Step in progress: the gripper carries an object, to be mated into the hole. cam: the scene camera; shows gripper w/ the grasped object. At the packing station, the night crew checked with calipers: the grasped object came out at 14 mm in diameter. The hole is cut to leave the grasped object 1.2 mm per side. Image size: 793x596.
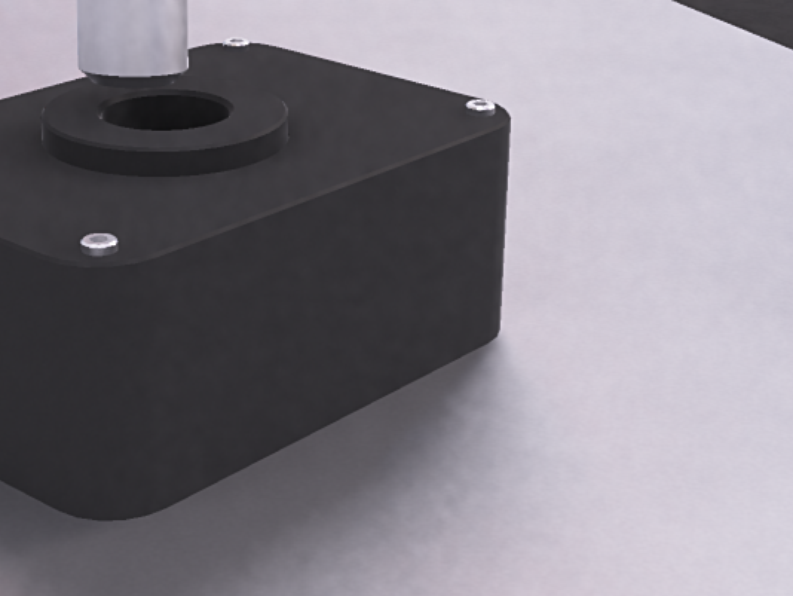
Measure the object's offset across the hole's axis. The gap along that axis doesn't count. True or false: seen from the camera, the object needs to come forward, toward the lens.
True
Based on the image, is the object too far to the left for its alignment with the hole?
Yes
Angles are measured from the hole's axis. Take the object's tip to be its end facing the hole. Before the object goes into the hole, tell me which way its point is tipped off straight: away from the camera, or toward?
Toward
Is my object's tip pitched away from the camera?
No.
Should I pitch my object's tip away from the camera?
Yes.
